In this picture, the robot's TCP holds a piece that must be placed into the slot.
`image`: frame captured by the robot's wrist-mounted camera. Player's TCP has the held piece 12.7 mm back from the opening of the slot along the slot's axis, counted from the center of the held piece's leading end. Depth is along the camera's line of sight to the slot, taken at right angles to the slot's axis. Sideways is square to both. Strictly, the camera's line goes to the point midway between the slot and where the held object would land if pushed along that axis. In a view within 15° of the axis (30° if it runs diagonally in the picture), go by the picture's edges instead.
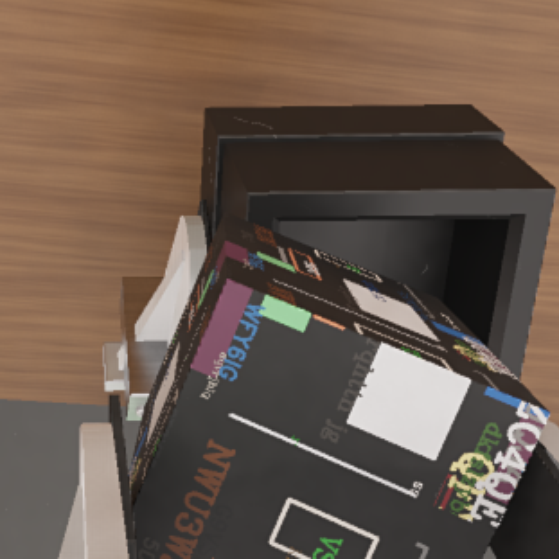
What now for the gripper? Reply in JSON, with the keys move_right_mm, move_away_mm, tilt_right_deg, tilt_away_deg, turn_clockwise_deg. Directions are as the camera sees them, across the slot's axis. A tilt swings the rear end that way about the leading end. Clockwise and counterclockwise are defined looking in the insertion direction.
{"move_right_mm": 20.3, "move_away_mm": 12.4, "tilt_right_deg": 1, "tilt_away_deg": 20, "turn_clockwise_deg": -20}

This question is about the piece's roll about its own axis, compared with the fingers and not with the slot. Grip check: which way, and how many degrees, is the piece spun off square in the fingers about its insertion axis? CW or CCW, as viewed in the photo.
CW 22°

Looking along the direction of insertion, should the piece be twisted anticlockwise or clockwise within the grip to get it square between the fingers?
anticlockwise

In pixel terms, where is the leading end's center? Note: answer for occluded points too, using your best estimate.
[286, 354]

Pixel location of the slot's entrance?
[385, 324]

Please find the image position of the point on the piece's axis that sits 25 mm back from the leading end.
[296, 395]

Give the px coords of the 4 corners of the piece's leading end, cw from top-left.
[224, 211], [437, 297], [349, 497], [144, 407]

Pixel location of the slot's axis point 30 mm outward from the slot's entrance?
[439, 414]

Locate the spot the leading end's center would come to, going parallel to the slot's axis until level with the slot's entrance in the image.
[272, 319]

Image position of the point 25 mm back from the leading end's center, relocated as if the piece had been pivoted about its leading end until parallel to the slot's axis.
[320, 436]
